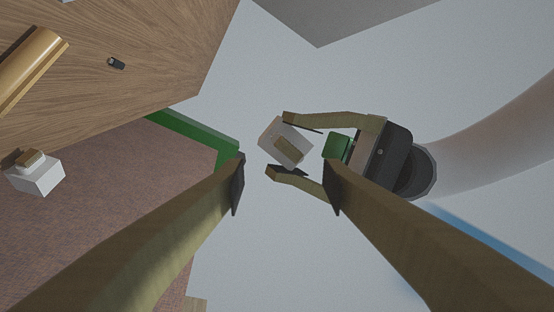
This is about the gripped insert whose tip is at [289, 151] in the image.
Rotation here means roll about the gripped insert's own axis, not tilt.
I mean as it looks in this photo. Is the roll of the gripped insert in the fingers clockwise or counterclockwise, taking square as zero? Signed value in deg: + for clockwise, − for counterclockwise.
+24
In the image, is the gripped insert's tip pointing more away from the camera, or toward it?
Toward
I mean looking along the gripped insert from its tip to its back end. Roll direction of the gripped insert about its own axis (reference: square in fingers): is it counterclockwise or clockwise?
Clockwise
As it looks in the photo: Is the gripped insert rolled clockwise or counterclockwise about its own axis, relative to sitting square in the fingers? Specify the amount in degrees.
Clockwise, 24°
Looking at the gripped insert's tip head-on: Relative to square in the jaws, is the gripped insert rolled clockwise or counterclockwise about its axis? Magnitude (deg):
Clockwise, 24°
